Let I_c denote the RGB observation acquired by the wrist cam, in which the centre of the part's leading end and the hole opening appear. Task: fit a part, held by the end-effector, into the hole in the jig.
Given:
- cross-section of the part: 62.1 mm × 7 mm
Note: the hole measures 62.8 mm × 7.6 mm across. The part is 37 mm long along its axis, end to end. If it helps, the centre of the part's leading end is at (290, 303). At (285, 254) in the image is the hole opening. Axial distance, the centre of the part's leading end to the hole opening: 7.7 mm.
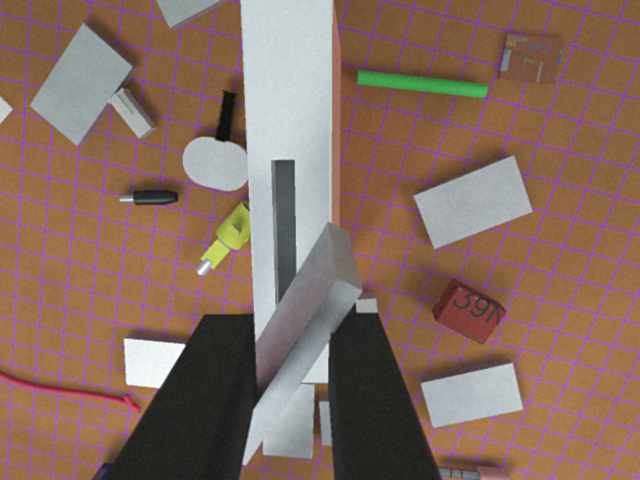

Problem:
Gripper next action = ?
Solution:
Swing the part's rear end 3 degrees to the left and 8 degrees nearer to the camera, pivoting on its leading end. Roll it 29 degrees anticlockwise, as seen from its rear end. Move the part 4.7 mm to the left and 14.1 mm nearer to the camera. Then slide it straight in.

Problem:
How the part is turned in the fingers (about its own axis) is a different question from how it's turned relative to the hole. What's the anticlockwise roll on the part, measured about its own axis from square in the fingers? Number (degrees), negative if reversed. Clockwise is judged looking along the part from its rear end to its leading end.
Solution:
-29

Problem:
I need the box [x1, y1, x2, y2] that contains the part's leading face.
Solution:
[240, 221, 347, 374]

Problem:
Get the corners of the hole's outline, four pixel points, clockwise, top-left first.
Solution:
(270, 159), (294, 159), (297, 338), (276, 339)

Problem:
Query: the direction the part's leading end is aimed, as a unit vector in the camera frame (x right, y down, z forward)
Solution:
[-0.04, -0.39, 0.92]

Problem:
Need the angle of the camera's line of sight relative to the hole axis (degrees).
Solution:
17 degrees

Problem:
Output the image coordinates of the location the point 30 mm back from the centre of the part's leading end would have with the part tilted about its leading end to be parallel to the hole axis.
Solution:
(284, 349)

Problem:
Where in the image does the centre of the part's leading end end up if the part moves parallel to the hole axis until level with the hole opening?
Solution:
(291, 295)
